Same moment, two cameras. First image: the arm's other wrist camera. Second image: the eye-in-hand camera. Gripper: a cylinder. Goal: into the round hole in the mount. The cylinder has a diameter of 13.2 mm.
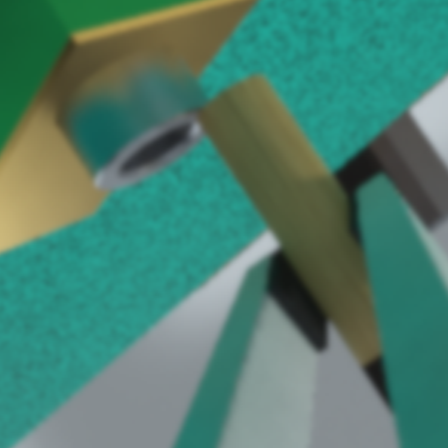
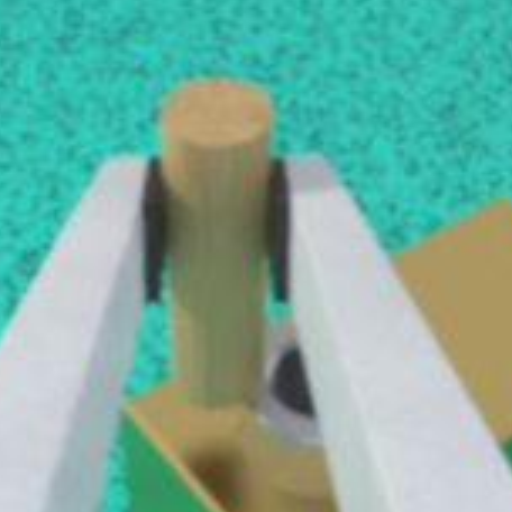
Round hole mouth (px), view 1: (159, 150)
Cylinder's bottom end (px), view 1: (231, 99)
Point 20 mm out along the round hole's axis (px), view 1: (226, 252)
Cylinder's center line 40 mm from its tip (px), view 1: (370, 306)
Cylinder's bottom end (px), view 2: (217, 373)
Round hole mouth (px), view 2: (321, 376)
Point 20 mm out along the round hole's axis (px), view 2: (328, 276)
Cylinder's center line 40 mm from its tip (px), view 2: (216, 156)
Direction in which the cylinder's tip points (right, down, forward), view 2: [-0.01, 0.74, 0.67]
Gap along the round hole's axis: 0 mm
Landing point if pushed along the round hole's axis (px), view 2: (217, 374)
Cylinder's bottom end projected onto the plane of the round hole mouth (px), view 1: (230, 98)
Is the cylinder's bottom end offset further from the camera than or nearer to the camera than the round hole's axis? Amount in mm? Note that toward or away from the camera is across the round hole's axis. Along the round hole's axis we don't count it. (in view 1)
Nearer, 3 mm
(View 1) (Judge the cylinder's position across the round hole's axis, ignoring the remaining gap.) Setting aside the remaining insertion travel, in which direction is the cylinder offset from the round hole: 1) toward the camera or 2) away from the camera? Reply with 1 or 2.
1
